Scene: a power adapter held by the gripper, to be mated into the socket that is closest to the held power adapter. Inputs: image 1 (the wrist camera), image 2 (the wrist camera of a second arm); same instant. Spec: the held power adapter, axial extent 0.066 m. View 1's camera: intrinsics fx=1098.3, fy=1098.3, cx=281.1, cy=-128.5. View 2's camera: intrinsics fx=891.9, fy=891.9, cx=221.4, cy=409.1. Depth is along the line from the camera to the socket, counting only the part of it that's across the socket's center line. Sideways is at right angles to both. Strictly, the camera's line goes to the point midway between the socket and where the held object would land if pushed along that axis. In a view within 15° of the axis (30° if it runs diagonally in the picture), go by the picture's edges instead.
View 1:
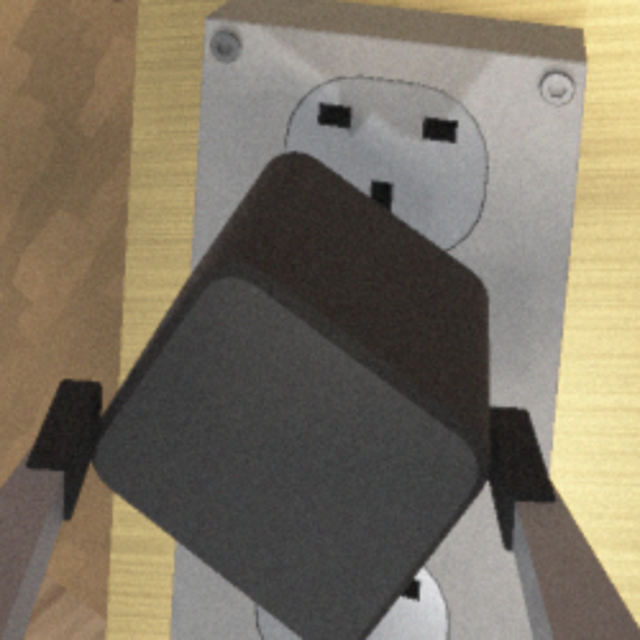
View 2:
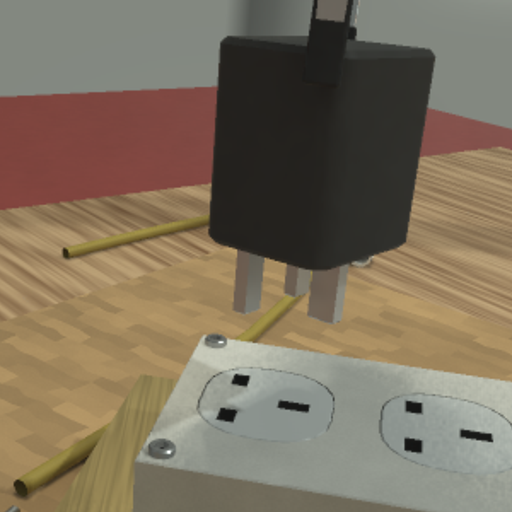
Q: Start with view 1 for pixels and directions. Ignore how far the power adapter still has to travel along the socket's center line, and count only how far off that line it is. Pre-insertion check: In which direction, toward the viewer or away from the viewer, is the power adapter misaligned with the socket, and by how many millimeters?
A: Away from the viewer, 6.5 mm

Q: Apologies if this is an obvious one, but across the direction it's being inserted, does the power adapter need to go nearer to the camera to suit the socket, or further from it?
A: nearer

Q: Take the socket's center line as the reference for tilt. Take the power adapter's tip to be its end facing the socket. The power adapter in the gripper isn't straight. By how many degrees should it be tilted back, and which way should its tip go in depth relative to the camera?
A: 2°, tip toward the camera

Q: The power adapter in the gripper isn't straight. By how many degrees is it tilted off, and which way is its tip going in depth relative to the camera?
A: 2°, tip away from the camera

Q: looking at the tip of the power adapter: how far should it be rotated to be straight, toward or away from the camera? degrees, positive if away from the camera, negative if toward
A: -2°

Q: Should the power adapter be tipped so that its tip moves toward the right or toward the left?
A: Its tip should move toward the right.

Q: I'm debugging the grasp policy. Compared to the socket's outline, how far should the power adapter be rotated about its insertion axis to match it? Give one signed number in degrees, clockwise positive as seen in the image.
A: -30°
